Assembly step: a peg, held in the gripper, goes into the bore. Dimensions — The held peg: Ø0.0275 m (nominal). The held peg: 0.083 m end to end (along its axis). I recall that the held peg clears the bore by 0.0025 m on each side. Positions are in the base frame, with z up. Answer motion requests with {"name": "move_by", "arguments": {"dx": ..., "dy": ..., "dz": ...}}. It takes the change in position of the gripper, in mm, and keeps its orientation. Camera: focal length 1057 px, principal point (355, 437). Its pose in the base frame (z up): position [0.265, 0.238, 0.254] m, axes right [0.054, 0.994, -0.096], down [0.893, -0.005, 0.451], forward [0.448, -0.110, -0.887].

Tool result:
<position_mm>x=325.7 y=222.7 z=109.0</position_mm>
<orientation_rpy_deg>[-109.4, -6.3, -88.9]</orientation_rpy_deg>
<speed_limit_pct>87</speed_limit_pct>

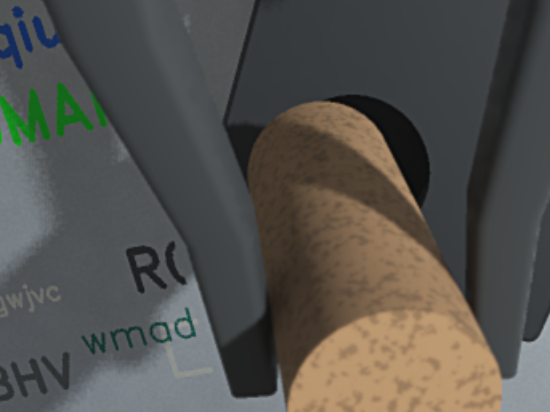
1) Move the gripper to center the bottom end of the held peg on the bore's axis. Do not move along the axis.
{"name": "move_by", "arguments": {"dx": 5.7, "dy": 3.7, "dz": 0.0}}
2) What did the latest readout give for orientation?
[-109.4, -6.3, -88.9]
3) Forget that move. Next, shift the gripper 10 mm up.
{"name": "move_by", "arguments": {"dx": 0.0, "dy": 0.0, "dz": 10.0}}
